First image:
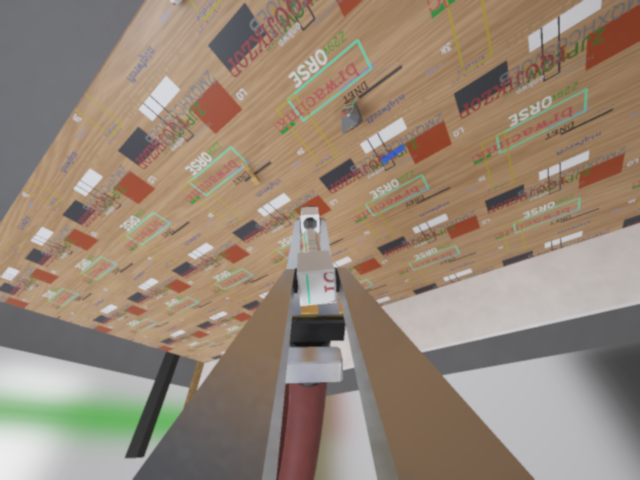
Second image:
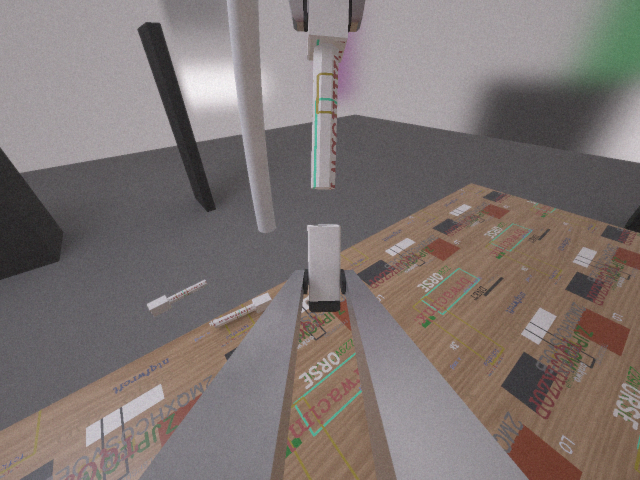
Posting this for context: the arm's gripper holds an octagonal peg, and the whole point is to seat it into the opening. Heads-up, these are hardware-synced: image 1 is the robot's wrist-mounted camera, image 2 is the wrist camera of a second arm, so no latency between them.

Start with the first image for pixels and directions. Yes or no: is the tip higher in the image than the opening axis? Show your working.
Tip at (310, 235), opening at (310, 224)
Gap along the axis ≈ 18.6 mm
Pushed straight in, it lands at (310, 229)
Its miss has a component of 5.3 px down in the image
Scale that way ≈ 1.11 px/mm
Offset = 5.3 / 1.11 = 4.8 mm
=> No

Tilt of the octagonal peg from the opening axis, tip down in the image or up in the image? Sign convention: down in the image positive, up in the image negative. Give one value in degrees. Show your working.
Tip at (310, 235)
50 mm back along its center line: (313, 257)
If it were straight, that would be at (310, 259)
The difference has a component of 1.7 px up in the image
At about 1.51 px/mm, that's 1.7 / 1.51 = 1.1 mm
Its back end leans asin(1.1 / 50) = 1° that way, so its tip points down in the image
=> 1

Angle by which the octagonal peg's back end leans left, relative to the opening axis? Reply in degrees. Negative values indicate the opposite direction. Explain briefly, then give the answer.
Tip at (310, 235)
50 mm back along its center line: (313, 257)
If it were straight, that would be at (310, 259)
The difference has a component of 2.7 px right
At about 1.63 px/mm, that's 2.7 / 1.63 = 1.7 mm
Its back end leans asin(1.7 / 50) = 2° that way, so its tip points left
=> -2

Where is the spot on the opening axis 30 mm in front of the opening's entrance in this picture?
(310, 233)

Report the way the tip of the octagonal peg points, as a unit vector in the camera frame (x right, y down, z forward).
[-0.07, -0.29, 0.96]

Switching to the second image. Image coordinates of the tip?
(322, 188)

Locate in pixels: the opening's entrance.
(323, 225)

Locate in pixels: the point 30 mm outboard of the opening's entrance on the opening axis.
(322, 166)

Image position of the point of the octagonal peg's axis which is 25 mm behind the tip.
(324, 135)

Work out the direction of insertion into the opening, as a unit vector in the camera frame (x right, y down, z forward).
[0.01, 0.99, 0.12]

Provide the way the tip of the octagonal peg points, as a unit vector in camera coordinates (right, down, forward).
[-0.02, 1.00, 0.09]

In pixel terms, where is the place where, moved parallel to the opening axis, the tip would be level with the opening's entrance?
(323, 226)

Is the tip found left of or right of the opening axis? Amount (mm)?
0.0 mm

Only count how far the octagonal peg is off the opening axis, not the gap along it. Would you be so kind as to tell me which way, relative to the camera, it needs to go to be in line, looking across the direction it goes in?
Away from the camera

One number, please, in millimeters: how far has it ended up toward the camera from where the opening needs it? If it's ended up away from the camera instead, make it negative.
+4.8 mm
